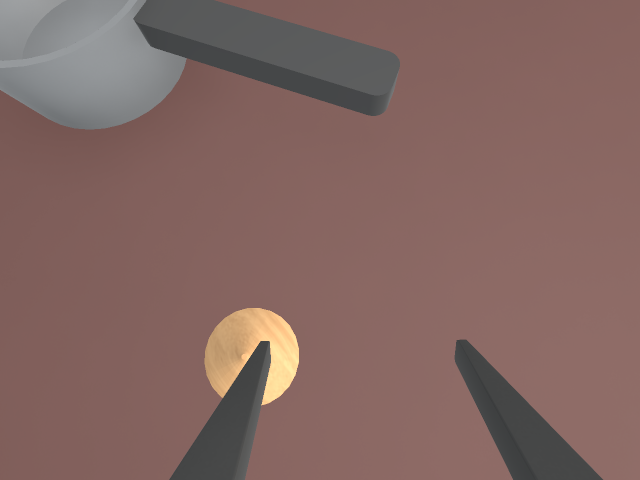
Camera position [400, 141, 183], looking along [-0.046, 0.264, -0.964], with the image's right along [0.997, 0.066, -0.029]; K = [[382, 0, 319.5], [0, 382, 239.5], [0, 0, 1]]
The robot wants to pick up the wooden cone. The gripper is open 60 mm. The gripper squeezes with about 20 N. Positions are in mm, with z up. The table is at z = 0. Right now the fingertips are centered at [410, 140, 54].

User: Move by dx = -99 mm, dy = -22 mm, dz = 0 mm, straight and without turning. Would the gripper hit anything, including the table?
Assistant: No

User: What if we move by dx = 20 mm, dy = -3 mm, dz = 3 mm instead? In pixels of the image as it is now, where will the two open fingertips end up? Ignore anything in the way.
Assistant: [332, 365] and [525, 364]

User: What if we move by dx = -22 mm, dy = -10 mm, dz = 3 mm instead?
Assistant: [196, 380] and [388, 379]

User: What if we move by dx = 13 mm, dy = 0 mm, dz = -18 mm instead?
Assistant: [312, 352] and [475, 351]

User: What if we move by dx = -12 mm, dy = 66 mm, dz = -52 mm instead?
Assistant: [275, 211] and [395, 209]

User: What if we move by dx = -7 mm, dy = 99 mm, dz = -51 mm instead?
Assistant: [291, 152] and [406, 150]

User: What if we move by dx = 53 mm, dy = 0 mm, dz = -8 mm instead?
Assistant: [429, 360] and [608, 359]

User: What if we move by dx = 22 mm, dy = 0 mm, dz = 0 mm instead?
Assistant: [338, 355] and [526, 354]
